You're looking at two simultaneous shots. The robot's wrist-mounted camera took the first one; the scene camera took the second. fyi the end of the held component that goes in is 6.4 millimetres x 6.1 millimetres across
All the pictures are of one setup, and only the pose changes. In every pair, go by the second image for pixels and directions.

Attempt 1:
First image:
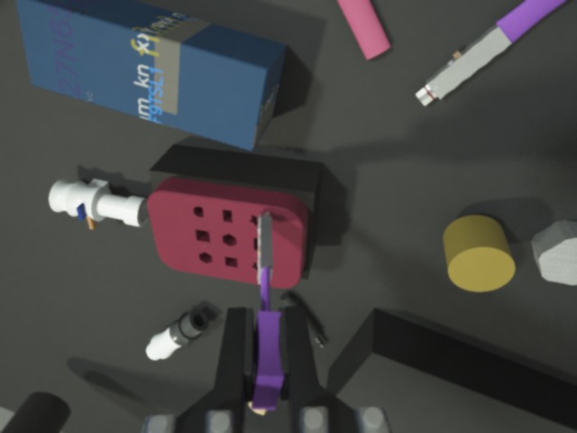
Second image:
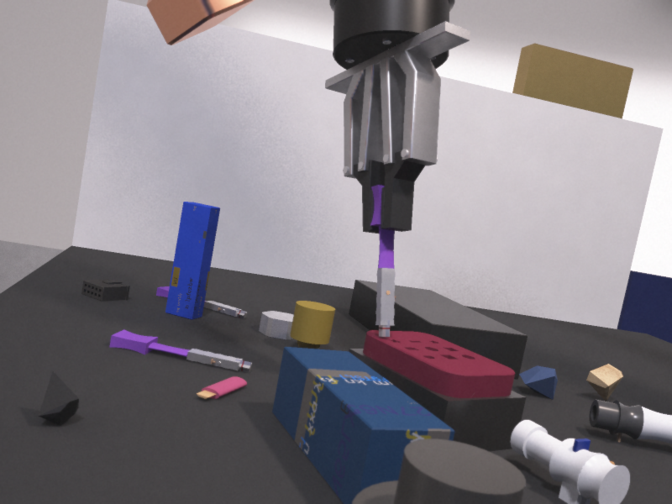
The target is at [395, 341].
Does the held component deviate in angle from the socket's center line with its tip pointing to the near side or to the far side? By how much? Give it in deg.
Near side, 10.9 deg
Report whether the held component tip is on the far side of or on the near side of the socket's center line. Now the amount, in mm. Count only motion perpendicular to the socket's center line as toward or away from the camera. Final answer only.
Far side, 0.4 mm
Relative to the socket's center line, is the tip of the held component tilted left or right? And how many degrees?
Right, 10.1 deg
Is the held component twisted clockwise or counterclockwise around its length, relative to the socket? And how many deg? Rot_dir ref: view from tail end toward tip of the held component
Clockwise, 7.6 deg
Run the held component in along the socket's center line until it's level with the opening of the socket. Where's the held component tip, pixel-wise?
[384, 338]

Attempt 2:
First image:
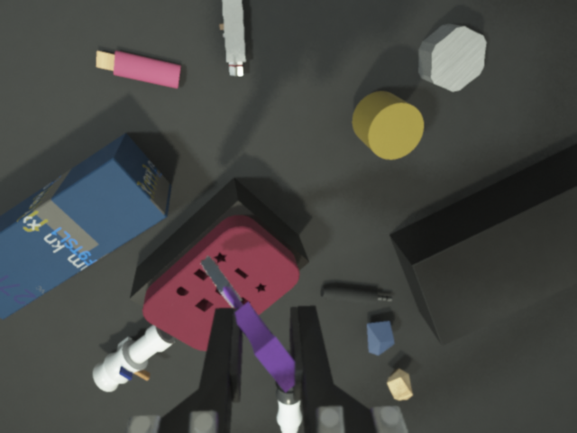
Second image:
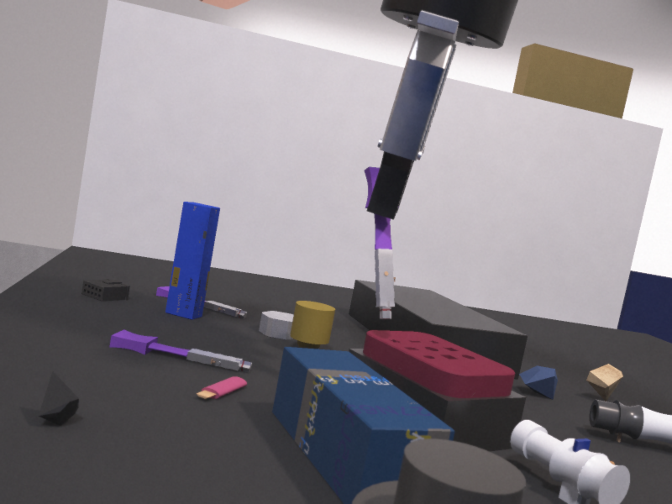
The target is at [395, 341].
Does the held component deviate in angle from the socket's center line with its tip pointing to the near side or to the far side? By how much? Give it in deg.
Near side, 14.8 deg
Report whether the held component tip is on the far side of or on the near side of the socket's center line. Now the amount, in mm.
Near side, 6.2 mm
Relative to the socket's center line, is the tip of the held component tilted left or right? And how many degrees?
Right, 13.3 deg
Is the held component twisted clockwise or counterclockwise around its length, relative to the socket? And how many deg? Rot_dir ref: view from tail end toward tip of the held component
Clockwise, 14.7 deg
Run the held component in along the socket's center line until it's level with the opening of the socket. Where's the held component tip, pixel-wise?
[381, 340]

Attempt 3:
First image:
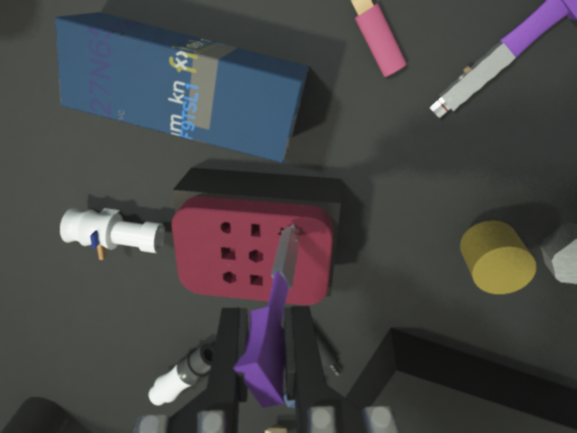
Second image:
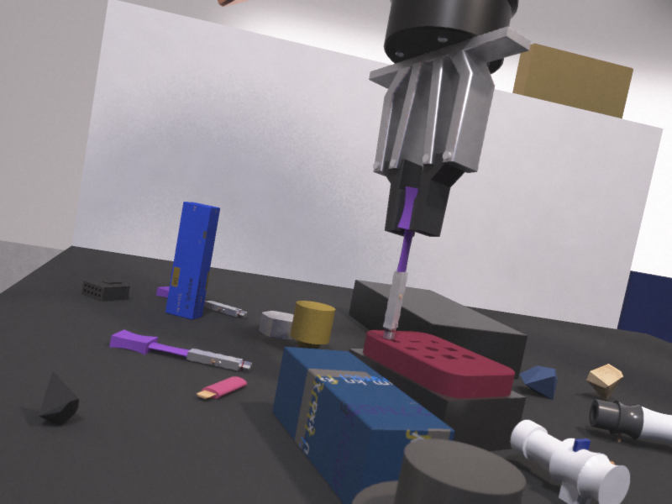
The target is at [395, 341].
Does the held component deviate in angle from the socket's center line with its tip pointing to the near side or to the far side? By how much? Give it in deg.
Far side, 0.1 deg
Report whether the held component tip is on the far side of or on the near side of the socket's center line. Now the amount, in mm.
Far side, 1.0 mm
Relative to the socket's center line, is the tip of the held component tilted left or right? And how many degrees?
Left, 0.1 deg
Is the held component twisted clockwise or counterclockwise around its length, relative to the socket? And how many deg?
Counterclockwise, 26.8 deg
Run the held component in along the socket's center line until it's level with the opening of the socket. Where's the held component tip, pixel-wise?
[387, 339]

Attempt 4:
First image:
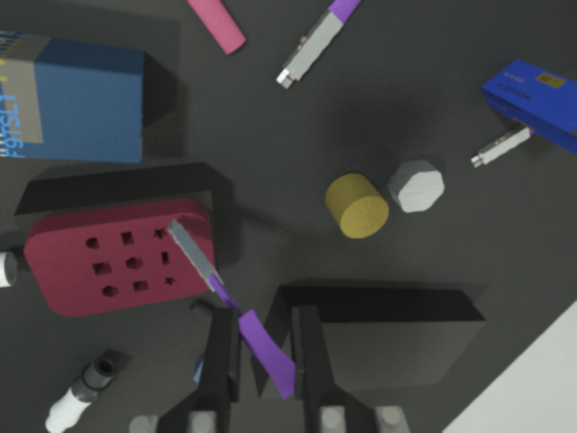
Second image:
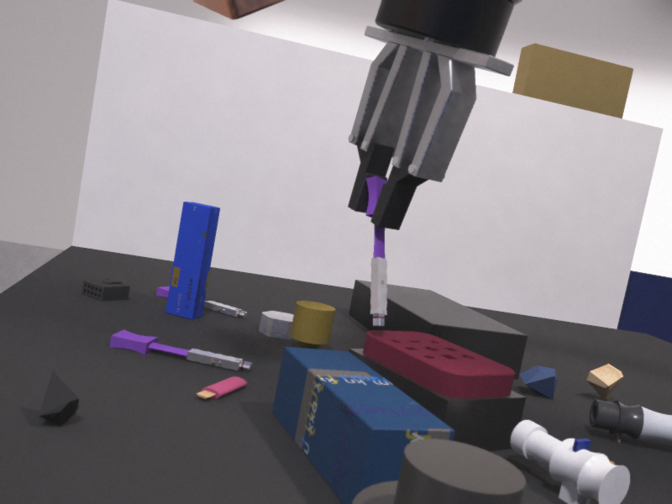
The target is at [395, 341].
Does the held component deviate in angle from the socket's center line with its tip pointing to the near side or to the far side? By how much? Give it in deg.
Near side, 17.5 deg
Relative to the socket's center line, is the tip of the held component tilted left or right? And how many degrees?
Right, 10.7 deg
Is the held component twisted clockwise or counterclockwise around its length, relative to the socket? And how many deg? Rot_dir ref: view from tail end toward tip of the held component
Counterclockwise, 14.8 deg
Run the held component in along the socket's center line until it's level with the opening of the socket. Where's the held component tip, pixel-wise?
[376, 337]

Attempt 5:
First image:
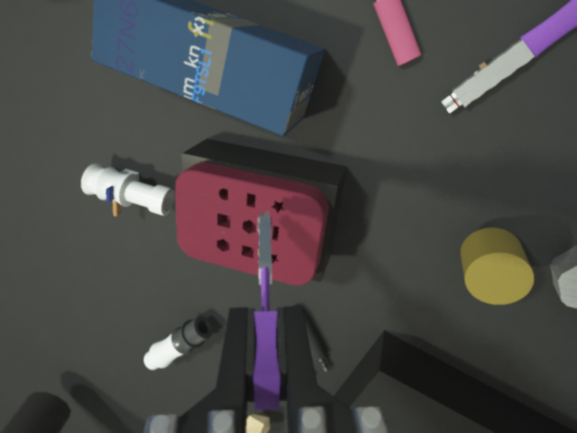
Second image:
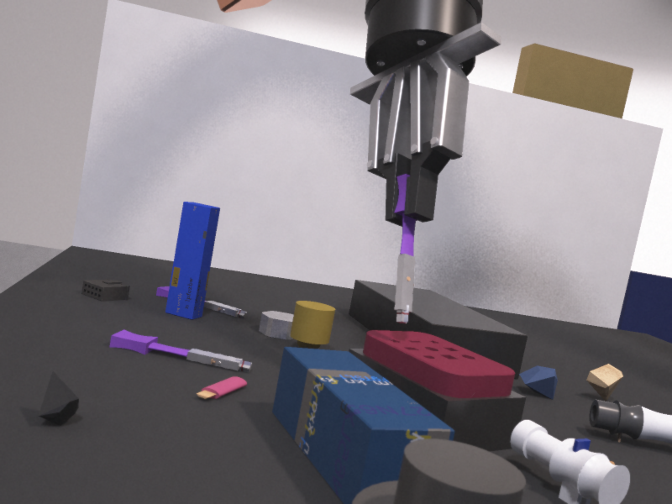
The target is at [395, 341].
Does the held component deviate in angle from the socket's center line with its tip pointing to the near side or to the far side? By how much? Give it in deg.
Near side, 20.7 deg
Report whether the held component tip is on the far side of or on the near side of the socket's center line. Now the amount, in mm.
Near side, 2.2 mm
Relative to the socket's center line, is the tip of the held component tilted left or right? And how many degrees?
Right, 7.3 deg
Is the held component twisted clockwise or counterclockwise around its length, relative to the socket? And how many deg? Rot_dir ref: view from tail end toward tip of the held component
Counterclockwise, 3.4 deg
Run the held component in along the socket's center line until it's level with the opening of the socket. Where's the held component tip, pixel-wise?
[398, 342]
